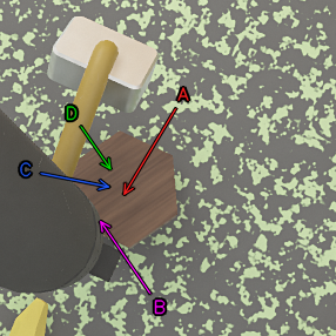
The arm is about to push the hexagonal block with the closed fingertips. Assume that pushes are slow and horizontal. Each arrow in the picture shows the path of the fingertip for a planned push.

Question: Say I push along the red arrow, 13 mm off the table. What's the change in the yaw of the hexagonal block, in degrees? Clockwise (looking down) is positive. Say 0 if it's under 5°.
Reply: 0
